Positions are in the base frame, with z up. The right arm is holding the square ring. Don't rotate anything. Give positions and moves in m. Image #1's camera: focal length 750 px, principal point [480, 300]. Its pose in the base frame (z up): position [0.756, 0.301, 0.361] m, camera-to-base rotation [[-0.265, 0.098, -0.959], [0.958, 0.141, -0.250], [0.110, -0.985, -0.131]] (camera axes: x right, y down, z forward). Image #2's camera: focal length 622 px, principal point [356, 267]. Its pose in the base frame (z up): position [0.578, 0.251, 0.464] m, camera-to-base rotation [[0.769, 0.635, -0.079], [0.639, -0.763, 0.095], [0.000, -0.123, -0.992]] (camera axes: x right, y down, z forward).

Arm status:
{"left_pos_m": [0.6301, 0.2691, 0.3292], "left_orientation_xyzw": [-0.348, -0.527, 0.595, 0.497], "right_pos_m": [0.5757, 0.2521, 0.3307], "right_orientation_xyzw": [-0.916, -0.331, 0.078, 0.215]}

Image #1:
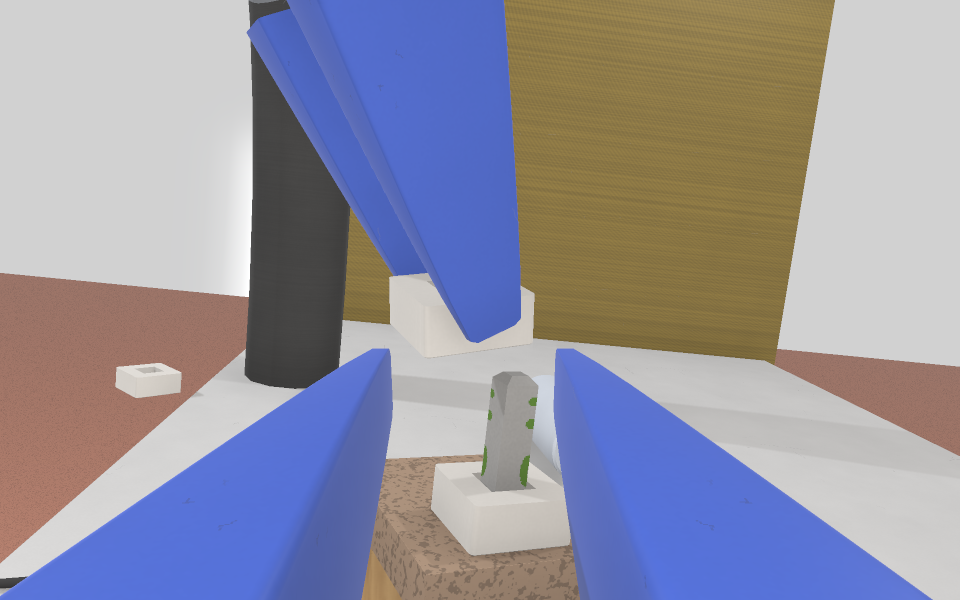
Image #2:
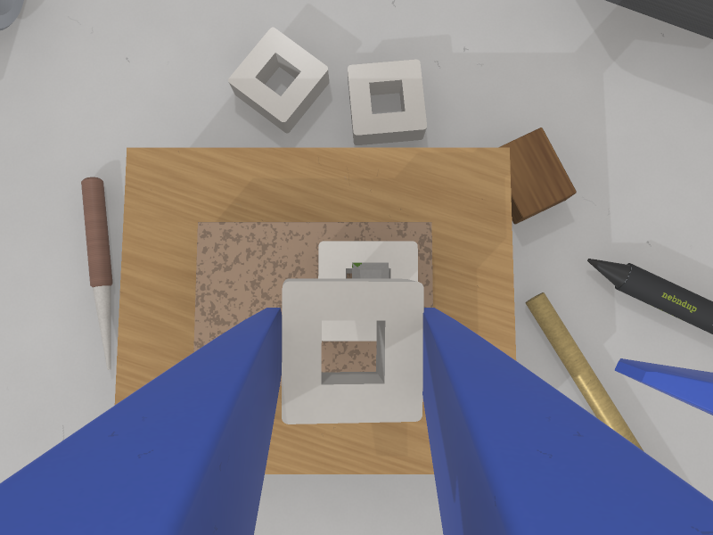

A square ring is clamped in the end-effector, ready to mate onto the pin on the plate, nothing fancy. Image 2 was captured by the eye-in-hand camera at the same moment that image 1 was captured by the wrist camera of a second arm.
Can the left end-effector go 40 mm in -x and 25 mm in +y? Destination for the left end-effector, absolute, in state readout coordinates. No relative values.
[0.5901, 0.2941, 0.3292]
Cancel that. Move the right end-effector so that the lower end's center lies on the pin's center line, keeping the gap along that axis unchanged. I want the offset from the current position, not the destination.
[-0.0054, 0.0147, 0.0000]
